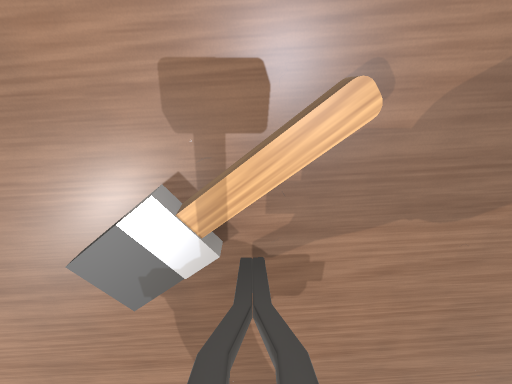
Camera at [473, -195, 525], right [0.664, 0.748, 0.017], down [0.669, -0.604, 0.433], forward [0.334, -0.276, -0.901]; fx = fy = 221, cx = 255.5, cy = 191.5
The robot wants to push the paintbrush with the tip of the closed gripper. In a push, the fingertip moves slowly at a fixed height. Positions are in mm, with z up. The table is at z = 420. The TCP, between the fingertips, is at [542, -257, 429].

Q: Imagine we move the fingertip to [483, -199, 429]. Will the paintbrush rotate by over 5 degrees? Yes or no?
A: Yes

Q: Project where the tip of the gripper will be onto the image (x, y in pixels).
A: [260, 111]

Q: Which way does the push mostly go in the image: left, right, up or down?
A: up
